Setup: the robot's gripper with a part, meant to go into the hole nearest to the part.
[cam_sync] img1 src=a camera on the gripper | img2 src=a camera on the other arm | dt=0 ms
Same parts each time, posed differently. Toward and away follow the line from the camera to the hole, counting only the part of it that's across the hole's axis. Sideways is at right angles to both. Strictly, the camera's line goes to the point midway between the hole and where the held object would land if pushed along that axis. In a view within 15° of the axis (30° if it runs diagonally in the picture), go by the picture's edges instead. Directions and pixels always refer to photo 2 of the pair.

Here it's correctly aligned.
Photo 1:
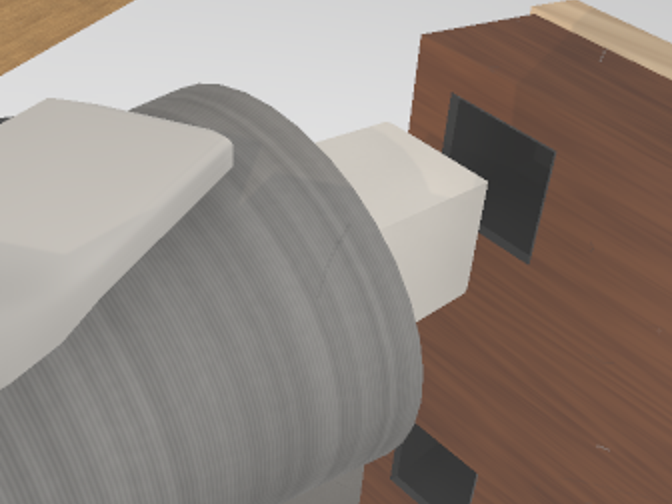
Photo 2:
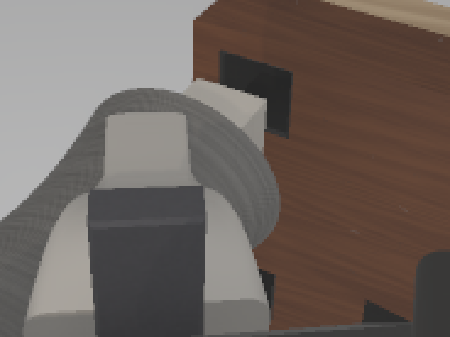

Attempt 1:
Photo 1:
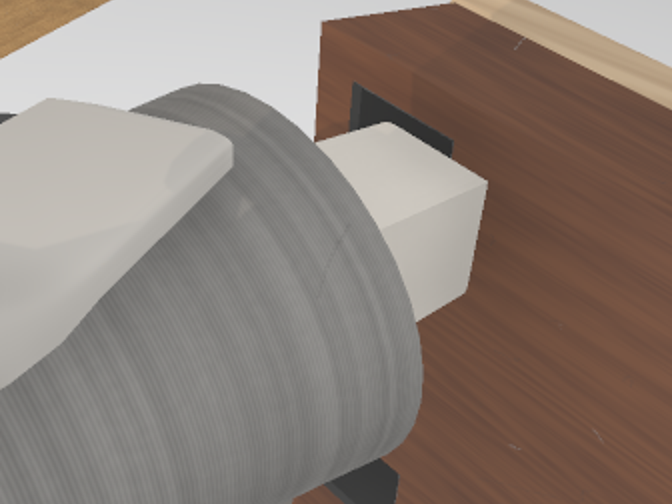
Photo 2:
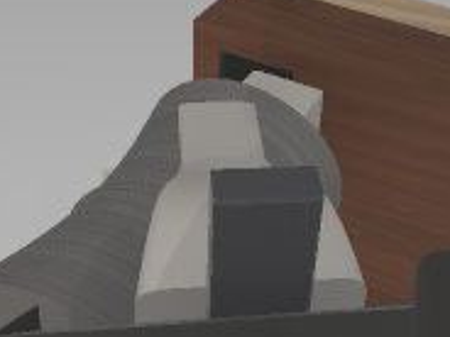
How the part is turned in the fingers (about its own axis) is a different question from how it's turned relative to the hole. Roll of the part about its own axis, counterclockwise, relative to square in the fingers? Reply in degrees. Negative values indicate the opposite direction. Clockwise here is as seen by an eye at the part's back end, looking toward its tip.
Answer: 0

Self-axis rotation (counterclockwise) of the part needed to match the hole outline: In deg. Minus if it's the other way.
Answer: 0

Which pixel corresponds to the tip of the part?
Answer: [287, 109]

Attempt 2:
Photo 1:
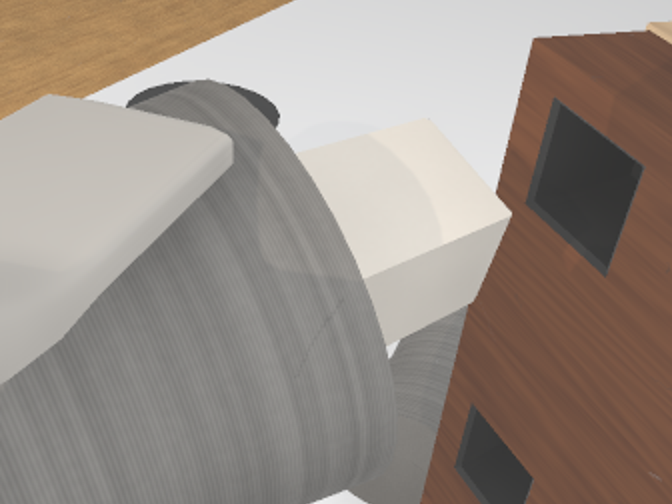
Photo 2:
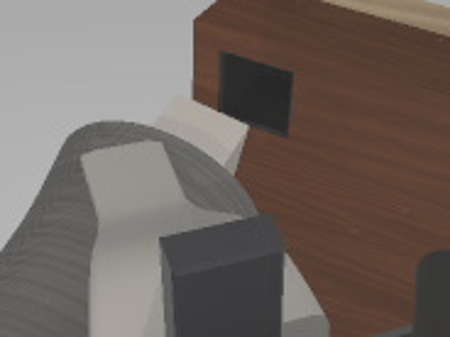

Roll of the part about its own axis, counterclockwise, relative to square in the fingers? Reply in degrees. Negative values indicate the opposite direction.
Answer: -14

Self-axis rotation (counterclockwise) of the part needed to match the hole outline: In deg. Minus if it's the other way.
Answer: 12

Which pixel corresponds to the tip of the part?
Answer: [207, 135]

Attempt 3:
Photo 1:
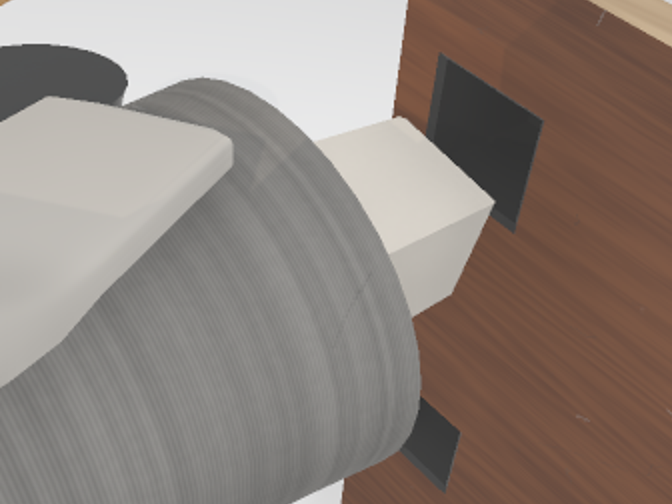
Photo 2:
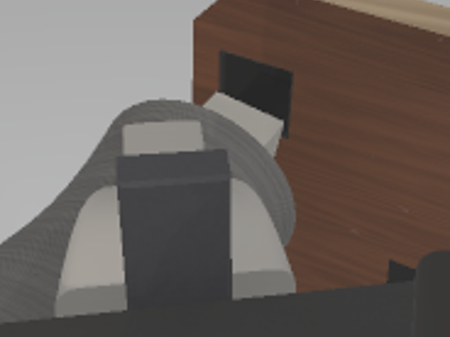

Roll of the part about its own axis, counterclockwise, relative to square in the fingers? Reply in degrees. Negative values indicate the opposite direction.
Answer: -13

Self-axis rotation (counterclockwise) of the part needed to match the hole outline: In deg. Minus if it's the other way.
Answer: 9

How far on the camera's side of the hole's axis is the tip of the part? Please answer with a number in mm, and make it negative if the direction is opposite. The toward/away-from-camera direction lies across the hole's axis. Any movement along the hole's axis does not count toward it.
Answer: -2.7

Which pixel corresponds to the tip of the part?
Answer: [244, 134]

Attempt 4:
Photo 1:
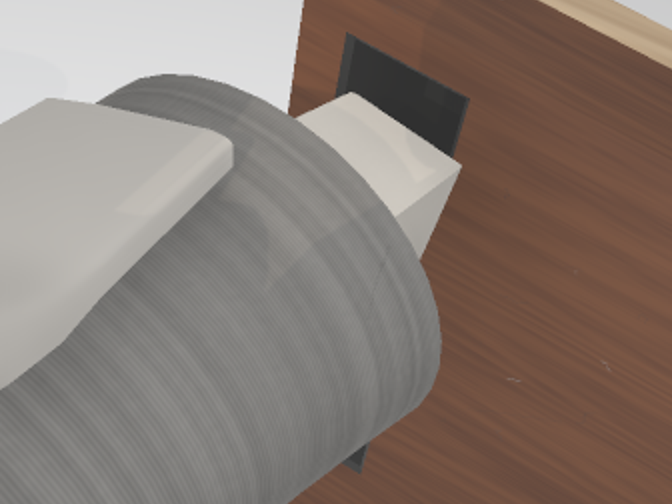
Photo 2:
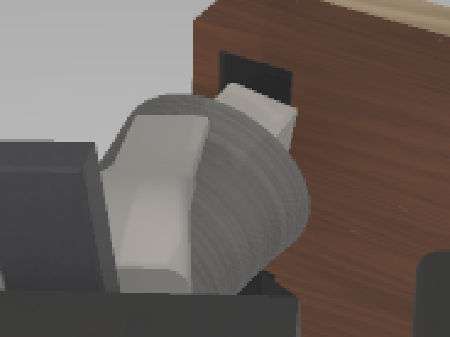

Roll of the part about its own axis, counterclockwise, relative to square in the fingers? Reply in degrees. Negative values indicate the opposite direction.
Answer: -13

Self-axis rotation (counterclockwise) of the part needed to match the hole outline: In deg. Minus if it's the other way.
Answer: 6

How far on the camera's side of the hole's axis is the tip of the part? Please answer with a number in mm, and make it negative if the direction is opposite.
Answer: -1.1

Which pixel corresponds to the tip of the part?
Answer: [260, 123]
